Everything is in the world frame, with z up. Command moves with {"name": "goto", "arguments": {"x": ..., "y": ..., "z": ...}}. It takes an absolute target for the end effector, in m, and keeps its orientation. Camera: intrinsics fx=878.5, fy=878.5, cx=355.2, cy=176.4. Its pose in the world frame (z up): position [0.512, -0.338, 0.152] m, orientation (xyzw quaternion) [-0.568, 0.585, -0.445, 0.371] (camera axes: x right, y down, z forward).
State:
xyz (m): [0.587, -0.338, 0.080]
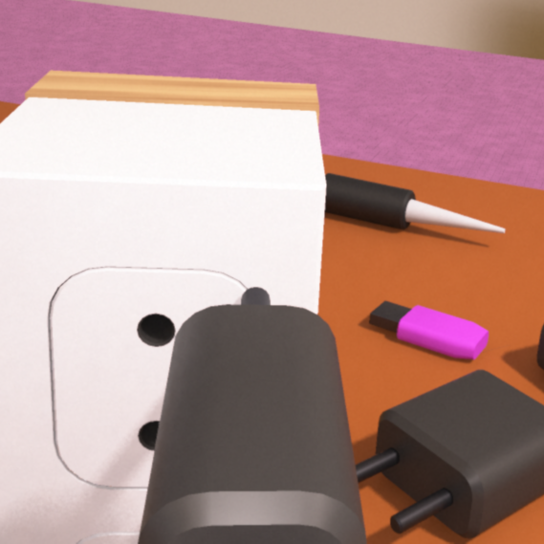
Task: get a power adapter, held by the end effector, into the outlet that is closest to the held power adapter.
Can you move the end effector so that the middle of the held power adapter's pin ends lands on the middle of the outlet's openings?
{"name": "goto", "arguments": {"x": 0.587, "y": -0.323, "z": 0.074}}
